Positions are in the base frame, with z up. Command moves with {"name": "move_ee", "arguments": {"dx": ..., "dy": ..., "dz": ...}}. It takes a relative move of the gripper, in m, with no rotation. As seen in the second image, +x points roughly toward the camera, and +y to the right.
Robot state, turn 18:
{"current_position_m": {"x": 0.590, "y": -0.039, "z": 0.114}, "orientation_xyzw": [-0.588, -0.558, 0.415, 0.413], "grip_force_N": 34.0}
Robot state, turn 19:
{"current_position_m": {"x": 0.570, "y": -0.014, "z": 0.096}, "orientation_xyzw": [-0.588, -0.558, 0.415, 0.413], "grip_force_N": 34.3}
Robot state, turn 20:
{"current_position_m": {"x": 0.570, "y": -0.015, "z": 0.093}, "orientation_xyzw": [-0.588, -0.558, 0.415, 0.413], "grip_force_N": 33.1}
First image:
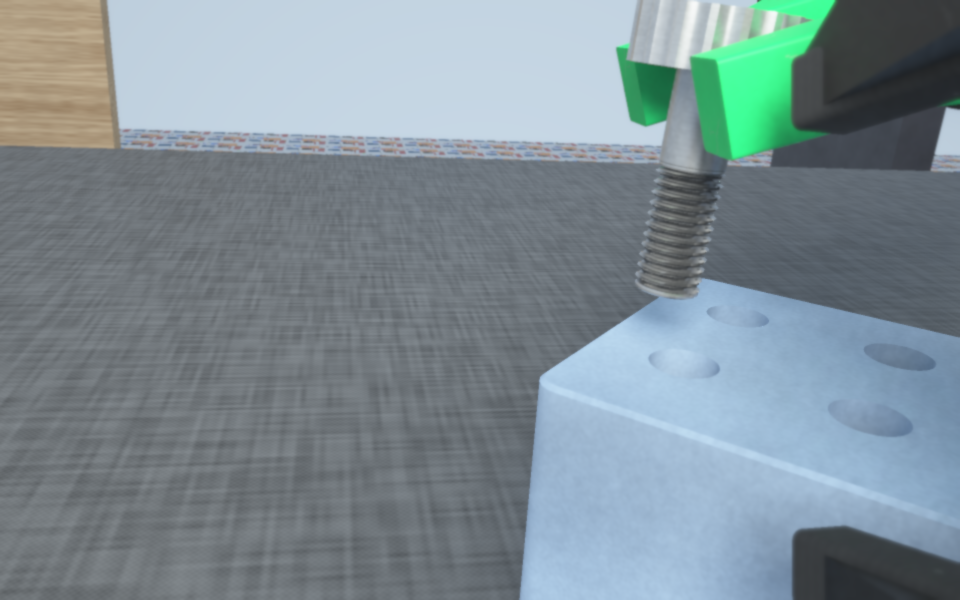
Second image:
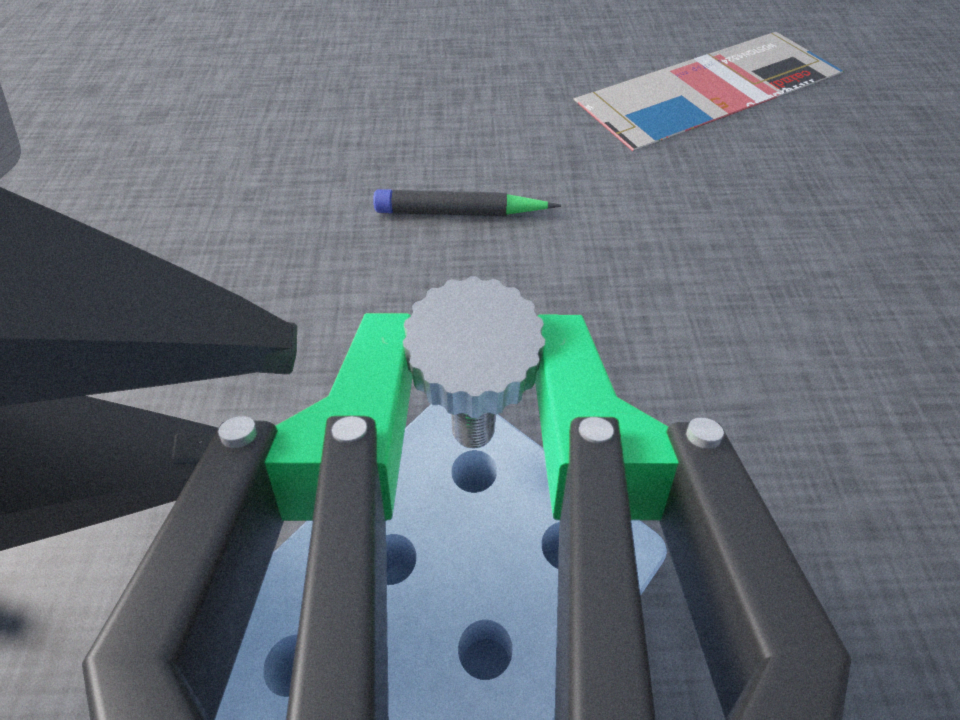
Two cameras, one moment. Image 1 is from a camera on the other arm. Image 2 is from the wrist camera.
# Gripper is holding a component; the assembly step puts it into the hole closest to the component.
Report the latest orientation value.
[-0.588, -0.558, 0.415, 0.413]
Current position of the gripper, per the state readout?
{"x": 0.570, "y": -0.015, "z": 0.093}
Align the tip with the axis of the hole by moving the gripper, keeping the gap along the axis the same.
{"name": "move_ee", "arguments": {"dx": 0.005, "dy": 0.000, "dz": 0.000}}
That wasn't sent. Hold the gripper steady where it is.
{"name": "move_ee", "arguments": {"dx": 0.000, "dy": 0.000, "dz": 0.000}}
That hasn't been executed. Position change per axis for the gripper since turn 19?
{"x": 0.000, "y": -0.001, "z": -0.003}
